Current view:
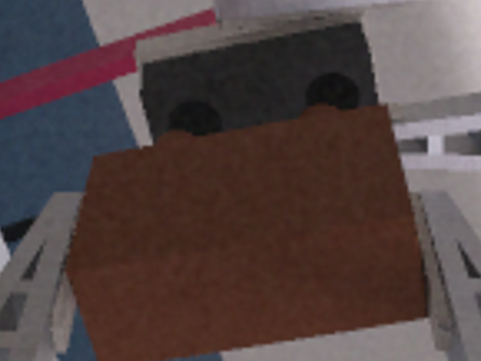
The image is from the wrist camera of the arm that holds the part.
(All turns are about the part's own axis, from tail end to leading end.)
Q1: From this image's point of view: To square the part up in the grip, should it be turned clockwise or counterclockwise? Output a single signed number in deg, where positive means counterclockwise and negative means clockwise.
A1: -11
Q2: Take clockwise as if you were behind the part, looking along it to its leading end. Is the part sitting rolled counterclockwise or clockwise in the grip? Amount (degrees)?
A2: Counterclockwise, 11 deg
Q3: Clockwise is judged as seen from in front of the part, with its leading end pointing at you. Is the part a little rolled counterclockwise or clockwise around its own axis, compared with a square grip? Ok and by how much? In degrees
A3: Clockwise, 11 deg
